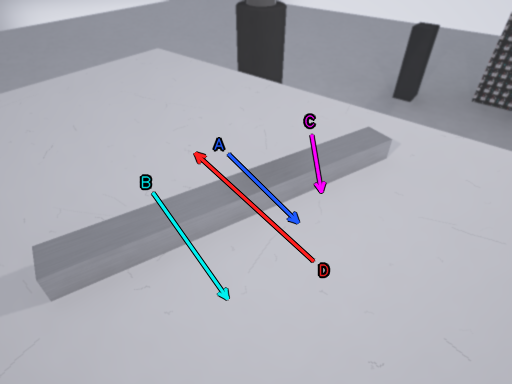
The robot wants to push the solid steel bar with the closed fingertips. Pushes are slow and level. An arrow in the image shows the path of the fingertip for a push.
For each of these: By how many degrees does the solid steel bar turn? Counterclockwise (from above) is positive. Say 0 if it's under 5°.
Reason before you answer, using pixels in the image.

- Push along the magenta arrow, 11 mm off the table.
Center of mass: (248, 192)
Path: (311, 135) to (321, 191)
Looking along the push, its line passes 42 mm left of the center of mass.
Pushing on the left turns it clockwise.
Answer: -25
